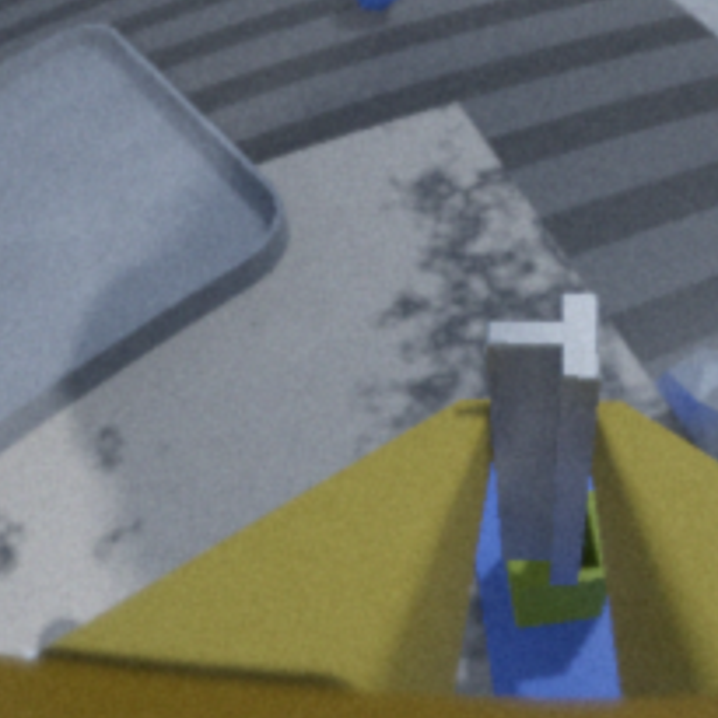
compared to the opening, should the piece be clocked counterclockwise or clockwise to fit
counterclockwise

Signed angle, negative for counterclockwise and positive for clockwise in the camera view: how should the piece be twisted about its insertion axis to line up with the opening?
-9.3°

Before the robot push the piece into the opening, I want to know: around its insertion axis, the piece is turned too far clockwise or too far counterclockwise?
Too far clockwise

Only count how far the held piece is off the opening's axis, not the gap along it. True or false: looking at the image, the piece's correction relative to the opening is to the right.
True

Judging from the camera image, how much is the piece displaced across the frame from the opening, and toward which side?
4 mm toward the left

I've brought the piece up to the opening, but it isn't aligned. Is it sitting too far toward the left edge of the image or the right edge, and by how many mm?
The left edge, 4 mm

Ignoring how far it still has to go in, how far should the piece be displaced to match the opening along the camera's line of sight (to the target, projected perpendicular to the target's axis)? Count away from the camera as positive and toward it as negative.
+7 mm

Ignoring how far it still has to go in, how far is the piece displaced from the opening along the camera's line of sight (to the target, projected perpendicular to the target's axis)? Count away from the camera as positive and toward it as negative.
-7 mm
